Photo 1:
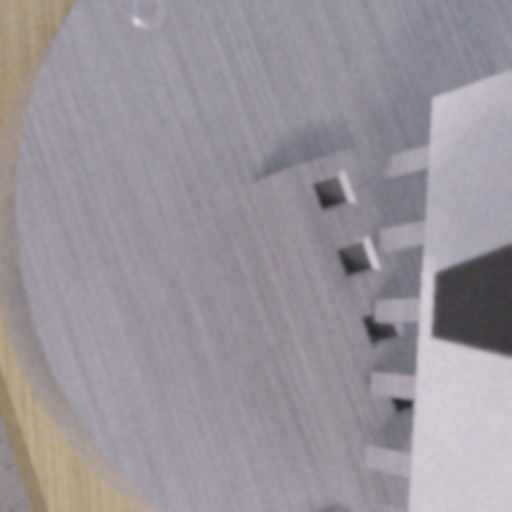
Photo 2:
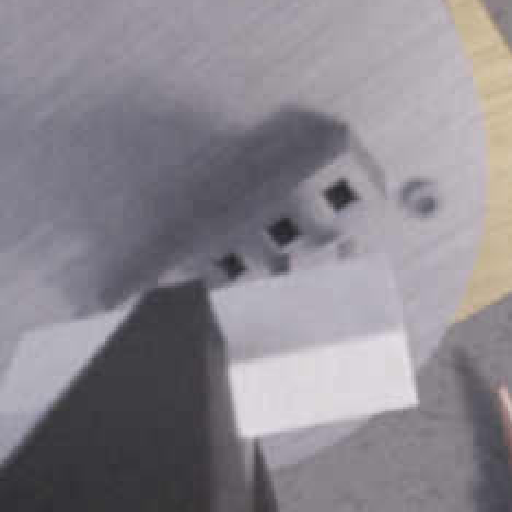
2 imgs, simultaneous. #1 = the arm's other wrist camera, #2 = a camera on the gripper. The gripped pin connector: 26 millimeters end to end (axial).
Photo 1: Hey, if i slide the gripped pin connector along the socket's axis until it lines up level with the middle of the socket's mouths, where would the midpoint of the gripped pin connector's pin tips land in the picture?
[380, 312]
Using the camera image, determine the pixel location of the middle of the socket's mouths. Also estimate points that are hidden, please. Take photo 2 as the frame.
[230, 269]
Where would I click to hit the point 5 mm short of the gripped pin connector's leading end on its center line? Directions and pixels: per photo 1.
[419, 311]
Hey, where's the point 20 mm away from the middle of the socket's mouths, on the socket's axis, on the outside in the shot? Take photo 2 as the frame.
[214, 367]
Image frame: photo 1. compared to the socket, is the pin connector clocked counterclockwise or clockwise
clockwise
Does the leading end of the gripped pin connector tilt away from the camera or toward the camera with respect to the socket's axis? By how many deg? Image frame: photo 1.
Toward, 1°
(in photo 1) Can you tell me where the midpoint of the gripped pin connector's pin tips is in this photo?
[385, 311]
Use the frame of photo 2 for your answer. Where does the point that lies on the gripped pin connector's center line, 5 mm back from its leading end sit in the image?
[215, 299]
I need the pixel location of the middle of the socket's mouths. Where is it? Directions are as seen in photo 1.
[383, 326]
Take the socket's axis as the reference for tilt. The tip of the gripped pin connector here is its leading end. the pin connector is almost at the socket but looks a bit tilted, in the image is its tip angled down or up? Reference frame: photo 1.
its tip is angled up.
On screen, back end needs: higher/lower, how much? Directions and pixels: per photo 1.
Higher, 2°
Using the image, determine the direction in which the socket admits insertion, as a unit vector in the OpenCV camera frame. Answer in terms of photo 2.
[0.03, -0.61, 0.80]
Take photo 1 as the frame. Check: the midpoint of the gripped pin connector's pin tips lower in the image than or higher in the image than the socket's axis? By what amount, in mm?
Higher, 2 mm
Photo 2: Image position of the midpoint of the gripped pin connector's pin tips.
[218, 278]
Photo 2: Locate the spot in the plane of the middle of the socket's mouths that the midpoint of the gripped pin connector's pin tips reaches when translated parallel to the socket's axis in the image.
[218, 274]
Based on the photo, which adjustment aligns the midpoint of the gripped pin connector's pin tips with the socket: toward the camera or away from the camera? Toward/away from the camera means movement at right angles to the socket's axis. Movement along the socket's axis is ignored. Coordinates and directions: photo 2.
Toward
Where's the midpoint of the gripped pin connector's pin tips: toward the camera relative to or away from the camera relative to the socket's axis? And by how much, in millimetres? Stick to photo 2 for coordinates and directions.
Away, 1 mm
